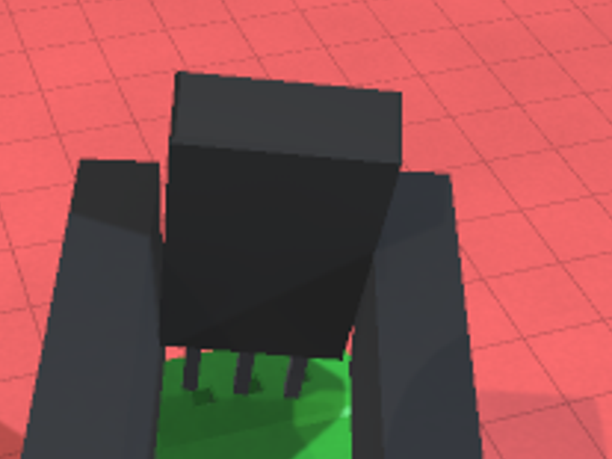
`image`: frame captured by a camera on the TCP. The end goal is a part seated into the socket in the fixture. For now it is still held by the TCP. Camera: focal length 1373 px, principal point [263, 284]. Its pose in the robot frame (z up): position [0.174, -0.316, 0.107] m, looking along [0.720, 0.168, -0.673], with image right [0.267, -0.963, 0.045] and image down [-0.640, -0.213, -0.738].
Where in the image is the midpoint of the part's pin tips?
[240, 387]

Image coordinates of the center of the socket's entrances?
[251, 384]

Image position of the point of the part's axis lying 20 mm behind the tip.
[267, 231]

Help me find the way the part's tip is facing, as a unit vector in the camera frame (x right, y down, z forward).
[-0.09, 0.50, 0.86]

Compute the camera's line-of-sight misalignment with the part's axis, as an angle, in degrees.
26°

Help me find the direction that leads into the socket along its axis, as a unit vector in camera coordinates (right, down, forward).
[-0.05, 0.74, 0.67]

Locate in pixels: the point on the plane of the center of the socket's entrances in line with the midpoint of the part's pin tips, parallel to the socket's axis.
[240, 392]

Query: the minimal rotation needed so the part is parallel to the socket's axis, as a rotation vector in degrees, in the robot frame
[-7, 16, 0]

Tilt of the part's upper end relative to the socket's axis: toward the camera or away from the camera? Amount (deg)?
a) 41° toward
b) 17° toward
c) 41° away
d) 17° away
b

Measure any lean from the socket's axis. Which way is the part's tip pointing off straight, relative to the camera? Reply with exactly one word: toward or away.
away

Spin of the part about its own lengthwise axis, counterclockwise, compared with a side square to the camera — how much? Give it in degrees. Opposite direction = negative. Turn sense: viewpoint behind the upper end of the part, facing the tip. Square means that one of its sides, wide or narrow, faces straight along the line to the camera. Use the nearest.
6

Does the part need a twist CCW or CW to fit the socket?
It needs a 20° twist CCW.

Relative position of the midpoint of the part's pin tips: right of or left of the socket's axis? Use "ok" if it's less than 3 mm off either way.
ok

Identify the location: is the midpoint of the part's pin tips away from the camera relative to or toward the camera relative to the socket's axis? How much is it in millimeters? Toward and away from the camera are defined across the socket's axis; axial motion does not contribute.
toward, 0.9 mm

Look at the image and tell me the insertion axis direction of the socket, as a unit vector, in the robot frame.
[0.00, 0.00, -1.00]

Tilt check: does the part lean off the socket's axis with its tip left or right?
left

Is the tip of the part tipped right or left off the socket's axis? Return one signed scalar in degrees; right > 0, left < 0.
-3

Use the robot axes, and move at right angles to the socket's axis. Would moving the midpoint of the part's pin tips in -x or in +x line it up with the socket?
+x

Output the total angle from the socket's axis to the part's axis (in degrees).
17°
